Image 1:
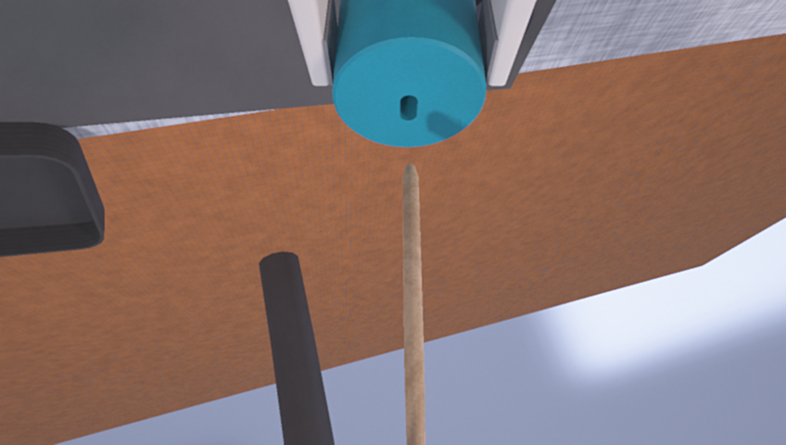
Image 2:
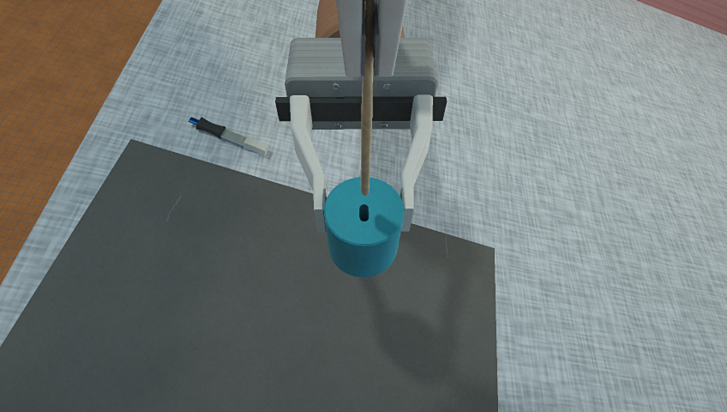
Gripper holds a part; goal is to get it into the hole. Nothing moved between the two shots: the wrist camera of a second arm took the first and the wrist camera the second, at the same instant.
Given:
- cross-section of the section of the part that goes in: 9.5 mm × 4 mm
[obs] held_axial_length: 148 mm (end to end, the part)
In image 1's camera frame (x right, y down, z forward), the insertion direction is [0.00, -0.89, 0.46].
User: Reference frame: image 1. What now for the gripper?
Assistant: It's lined up and straight, so guide it straight in.

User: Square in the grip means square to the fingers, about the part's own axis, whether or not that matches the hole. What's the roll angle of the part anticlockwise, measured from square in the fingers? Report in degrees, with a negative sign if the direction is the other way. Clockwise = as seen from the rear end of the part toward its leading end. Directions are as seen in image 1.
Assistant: 0
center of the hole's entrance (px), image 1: (408, 108)
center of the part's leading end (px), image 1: (409, 170)
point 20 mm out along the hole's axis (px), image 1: (409, 165)
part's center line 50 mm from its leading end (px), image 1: (413, 364)
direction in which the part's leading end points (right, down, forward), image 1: [0.00, -0.89, 0.46]
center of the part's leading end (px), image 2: (364, 190)
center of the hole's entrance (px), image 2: (364, 212)
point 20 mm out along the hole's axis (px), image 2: (364, 192)
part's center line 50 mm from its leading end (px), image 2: (366, 119)
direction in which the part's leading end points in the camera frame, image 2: [-0.01, 0.52, 0.86]
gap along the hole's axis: 21.4 mm
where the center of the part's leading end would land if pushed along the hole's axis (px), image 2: (364, 212)
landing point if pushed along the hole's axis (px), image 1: (408, 108)
